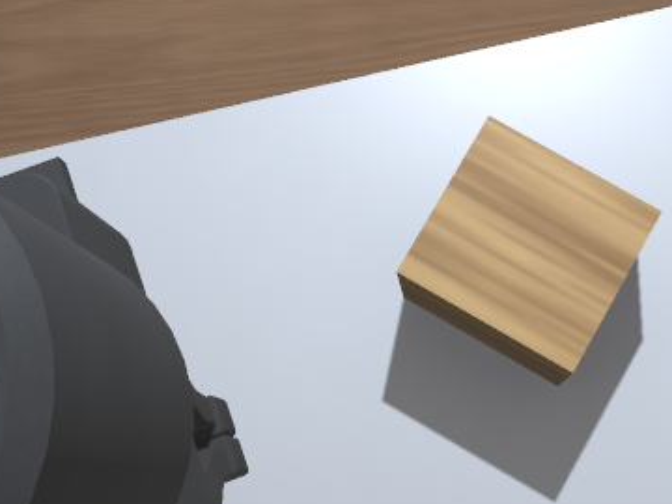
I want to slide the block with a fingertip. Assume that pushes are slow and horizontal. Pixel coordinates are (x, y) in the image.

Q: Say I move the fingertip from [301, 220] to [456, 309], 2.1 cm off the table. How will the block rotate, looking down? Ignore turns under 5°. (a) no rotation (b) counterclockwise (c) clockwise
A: b
